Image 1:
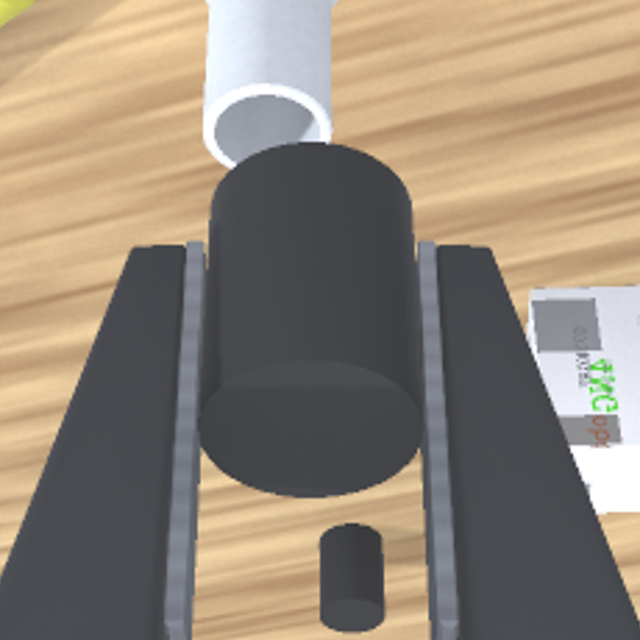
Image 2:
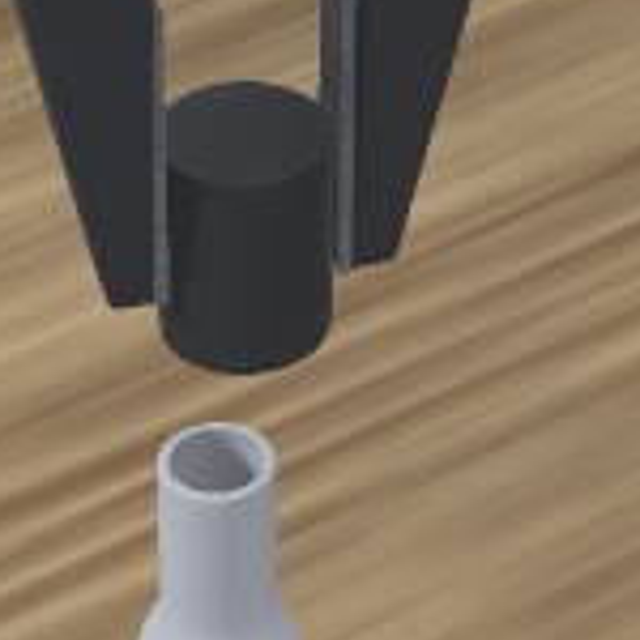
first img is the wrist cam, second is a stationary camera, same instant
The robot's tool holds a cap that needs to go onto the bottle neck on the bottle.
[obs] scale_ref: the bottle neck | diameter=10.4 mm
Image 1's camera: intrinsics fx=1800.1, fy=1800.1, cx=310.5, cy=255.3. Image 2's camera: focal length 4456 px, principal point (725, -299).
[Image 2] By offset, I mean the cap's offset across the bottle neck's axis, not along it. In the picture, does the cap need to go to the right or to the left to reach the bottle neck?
It needs to go to the left.

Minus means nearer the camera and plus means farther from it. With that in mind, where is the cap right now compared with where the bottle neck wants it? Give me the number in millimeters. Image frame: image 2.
+4.2 mm

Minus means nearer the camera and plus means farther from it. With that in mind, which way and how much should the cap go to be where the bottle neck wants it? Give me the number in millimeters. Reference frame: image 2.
-4.2 mm
